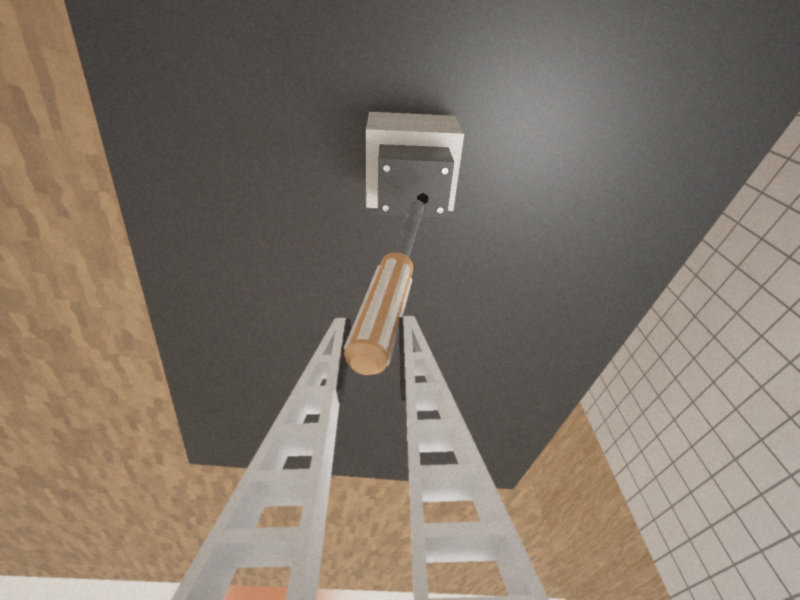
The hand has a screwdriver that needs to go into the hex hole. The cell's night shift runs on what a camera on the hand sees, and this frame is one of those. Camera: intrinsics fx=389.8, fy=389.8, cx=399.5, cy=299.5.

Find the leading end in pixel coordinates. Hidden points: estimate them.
(417, 205)
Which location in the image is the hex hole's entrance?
(422, 199)
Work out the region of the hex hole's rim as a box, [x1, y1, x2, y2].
[416, 193, 428, 205]
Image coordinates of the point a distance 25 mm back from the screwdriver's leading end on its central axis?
(411, 223)
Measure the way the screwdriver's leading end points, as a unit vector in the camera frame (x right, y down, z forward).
[0.17, -0.59, 0.79]
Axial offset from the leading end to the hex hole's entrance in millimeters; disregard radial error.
19.0 mm
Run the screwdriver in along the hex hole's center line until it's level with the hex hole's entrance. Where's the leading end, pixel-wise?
(416, 193)
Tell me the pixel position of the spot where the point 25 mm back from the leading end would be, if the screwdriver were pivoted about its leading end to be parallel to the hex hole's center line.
(420, 224)
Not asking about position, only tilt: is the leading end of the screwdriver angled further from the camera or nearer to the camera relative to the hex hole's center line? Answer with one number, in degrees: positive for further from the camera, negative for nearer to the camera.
2.9
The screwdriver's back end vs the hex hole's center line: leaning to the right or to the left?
Left
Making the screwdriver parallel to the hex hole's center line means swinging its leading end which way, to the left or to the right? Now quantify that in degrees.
10.6° left
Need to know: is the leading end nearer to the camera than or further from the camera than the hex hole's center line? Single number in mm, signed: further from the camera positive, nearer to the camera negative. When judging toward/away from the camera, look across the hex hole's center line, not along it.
-4.7
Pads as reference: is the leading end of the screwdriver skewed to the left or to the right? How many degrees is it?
10.9° right
